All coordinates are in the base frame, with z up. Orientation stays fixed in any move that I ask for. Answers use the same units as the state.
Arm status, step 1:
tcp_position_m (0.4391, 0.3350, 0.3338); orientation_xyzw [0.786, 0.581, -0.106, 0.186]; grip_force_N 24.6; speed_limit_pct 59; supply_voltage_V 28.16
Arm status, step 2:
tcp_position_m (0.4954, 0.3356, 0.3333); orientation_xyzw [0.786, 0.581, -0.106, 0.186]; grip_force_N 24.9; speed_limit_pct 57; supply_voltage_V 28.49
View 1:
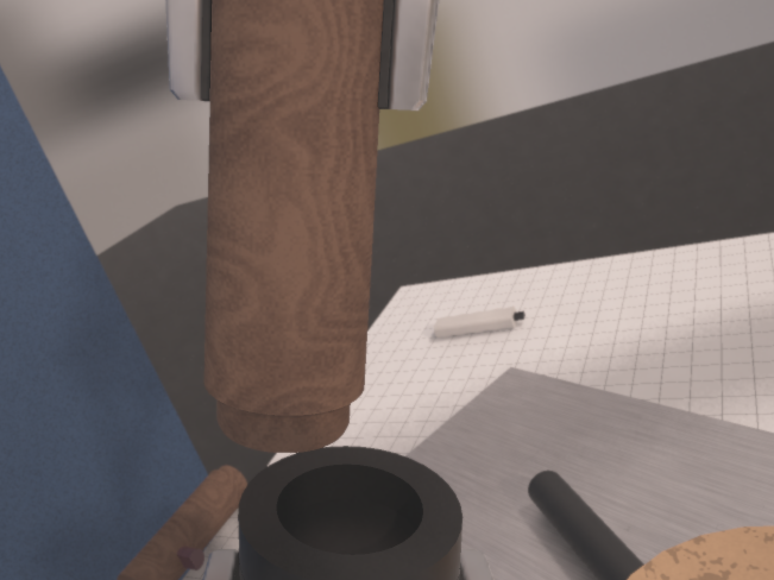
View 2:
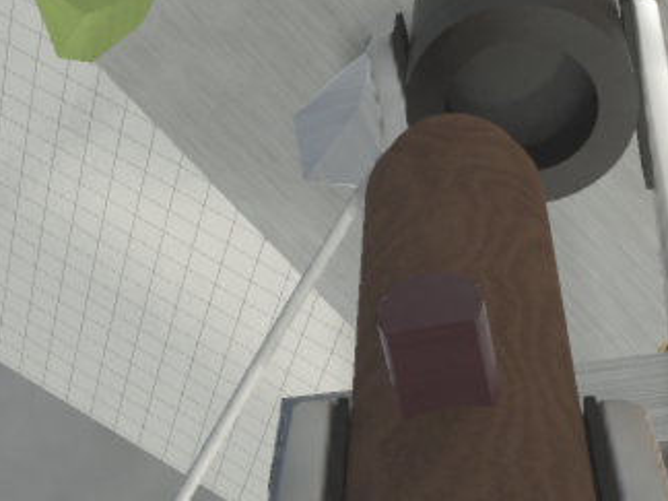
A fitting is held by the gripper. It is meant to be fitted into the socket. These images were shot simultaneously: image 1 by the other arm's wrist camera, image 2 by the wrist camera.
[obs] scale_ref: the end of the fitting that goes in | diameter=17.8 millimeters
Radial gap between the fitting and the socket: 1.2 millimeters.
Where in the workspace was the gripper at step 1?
(0.4391, 0.3350, 0.3338)

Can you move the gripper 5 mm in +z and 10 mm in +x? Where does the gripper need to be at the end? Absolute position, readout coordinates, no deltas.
(0.5054, 0.3356, 0.3383)
